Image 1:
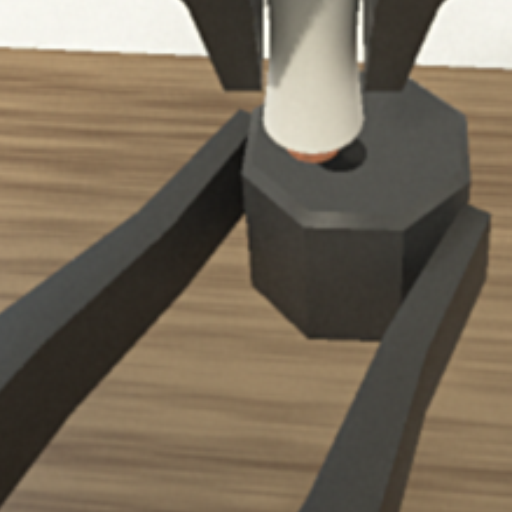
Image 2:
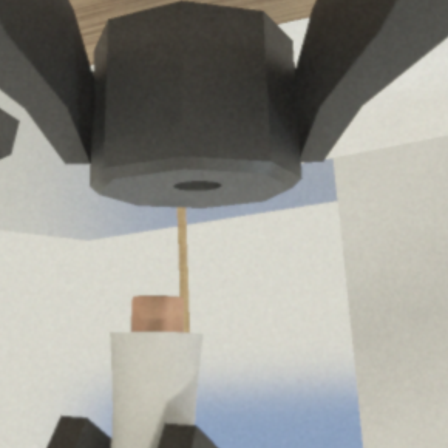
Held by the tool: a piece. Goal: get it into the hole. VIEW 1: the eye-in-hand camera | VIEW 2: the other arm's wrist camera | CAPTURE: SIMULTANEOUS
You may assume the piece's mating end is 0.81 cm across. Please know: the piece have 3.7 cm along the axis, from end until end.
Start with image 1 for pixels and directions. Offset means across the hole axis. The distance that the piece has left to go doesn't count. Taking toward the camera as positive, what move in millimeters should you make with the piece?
-19 mm

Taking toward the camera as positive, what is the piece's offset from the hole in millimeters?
19 mm

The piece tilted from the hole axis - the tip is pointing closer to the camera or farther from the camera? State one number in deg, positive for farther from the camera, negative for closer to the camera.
+2

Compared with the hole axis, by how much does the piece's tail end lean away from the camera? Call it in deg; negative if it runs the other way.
-2

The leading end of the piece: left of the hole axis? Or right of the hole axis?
left

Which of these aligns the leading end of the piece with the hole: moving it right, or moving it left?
right
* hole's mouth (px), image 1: [340, 153]
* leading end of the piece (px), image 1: [313, 143]
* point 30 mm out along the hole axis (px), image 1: [339, 13]
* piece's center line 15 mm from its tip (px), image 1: [313, 66]
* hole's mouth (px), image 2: [197, 186]
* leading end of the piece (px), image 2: [158, 297]
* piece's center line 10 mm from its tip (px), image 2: [155, 366]
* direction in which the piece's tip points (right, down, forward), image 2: [0.02, -0.94, 0.34]
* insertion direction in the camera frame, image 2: [-0.02, -0.94, 0.33]
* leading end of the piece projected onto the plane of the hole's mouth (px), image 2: [158, 163]
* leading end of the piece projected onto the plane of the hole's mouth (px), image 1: [316, 240]
